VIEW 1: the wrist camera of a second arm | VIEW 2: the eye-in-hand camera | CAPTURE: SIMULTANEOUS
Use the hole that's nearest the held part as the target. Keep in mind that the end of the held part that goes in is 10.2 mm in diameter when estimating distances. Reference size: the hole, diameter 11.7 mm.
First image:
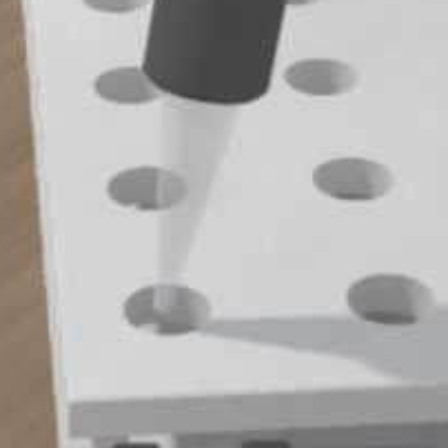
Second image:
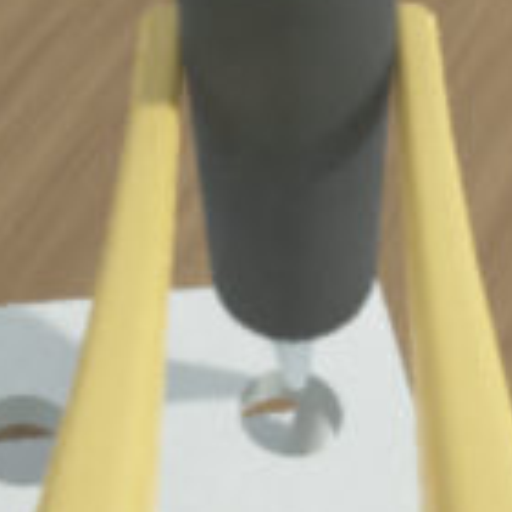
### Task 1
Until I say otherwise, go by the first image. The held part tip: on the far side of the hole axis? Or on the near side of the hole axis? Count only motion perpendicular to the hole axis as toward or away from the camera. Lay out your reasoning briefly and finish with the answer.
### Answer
The first image: tip at [162, 309], hole at [167, 309]
The second image: tip at [296, 381], hole at [290, 412]
Let g be the gap along the axis, d the offset away from the first image's camera, and s the offset to the right in the first image
s ≈ -0.7 mm
In the first image it looks 0.0 mm out along the axis: 0.81 g + 0.59 d = 0.0
In the second image it looks 3.4 mm out along the axis: 0.54 g - 0.8 d - 0.24 s = 3.4
Solving: g = 2.0 mm, d = -2.7 mm
=> near side

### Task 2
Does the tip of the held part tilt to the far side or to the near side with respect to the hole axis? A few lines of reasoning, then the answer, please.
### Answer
If it were straight, the held part would be seen about 54° from end-on
It's seen about 66° from end-on
Its top leans 66 - 54 = 12° to the far side, so its tip points to the near side
=> near side
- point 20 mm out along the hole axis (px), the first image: [169, 178]
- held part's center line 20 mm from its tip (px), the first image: [189, 163]
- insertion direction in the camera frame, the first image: [0.02, 0.76, 0.65]
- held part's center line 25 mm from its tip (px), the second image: [294, 291]
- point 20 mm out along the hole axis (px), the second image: [315, 307]
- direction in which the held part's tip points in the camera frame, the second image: [0.02, 0.52, 0.85]
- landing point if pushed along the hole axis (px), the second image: [294, 391]
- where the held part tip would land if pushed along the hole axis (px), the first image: [161, 321]

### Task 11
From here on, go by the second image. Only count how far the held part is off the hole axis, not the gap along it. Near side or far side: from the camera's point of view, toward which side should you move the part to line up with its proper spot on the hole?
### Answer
Near side

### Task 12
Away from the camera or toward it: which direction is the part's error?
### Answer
Away from the camera.
